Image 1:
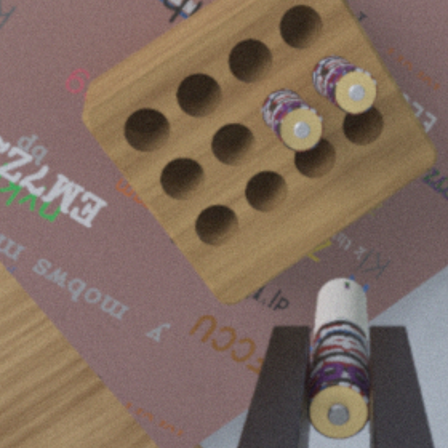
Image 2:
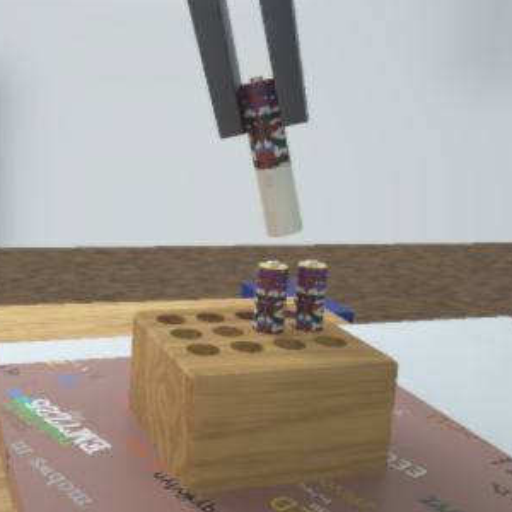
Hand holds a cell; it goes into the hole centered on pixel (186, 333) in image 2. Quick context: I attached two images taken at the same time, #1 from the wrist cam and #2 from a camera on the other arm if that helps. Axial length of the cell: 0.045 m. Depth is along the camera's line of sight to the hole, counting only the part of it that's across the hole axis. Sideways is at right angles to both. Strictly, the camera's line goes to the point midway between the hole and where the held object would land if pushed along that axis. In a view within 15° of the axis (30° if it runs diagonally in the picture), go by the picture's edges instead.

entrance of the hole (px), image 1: (182, 178)
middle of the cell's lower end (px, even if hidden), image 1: (341, 300)
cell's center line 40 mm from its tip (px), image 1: (339, 399)
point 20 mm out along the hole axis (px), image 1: (188, 202)
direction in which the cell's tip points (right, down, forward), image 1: [0.00, -0.22, 0.98]
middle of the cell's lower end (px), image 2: (285, 233)
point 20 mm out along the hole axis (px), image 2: (190, 275)
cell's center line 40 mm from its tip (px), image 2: (259, 95)
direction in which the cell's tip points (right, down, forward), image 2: [0.20, 0.97, 0.11]
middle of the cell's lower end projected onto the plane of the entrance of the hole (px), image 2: (273, 365)
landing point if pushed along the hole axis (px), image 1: (304, 238)
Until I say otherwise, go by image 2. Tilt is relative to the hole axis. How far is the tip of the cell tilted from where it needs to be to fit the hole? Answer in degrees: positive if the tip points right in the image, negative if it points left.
+15°
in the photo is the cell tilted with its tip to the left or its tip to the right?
right
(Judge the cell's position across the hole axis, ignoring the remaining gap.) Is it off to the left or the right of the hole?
right
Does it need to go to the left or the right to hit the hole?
left
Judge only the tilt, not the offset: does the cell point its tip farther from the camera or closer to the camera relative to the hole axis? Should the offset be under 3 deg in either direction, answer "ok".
ok
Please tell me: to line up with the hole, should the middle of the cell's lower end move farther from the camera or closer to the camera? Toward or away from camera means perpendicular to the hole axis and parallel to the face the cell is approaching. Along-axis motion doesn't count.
farther
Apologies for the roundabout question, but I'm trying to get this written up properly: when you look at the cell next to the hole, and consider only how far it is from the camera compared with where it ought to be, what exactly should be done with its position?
Move it farther from the camera
